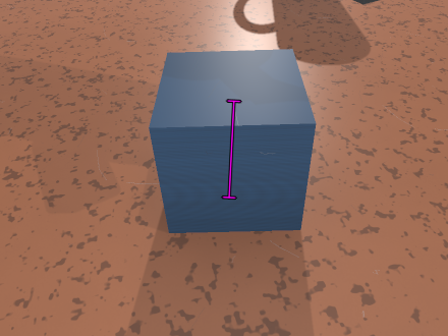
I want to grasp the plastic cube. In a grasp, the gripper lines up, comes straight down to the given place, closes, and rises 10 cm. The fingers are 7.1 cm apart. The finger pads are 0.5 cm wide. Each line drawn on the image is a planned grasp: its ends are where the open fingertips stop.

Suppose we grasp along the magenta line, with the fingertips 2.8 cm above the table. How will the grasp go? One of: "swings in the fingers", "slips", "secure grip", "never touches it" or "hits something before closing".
secure grip
